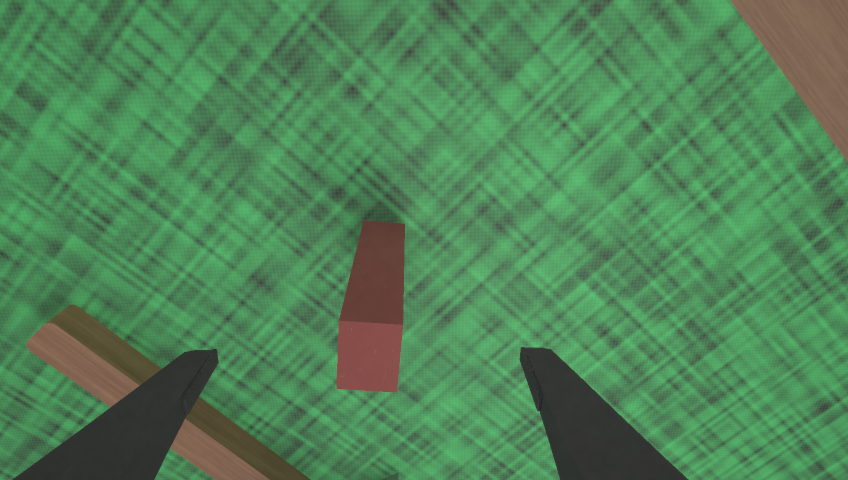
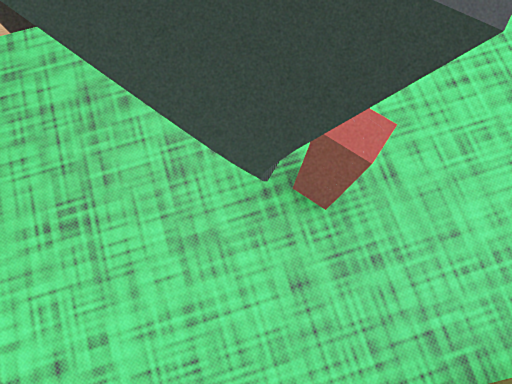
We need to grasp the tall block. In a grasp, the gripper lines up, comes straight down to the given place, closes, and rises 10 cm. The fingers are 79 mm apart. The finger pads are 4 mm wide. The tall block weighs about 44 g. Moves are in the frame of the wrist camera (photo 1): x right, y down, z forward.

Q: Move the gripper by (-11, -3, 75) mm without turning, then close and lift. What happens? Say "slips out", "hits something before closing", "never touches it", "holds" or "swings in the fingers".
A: holds

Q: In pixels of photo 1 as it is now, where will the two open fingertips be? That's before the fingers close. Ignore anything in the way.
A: (265, 306) and (458, 306)
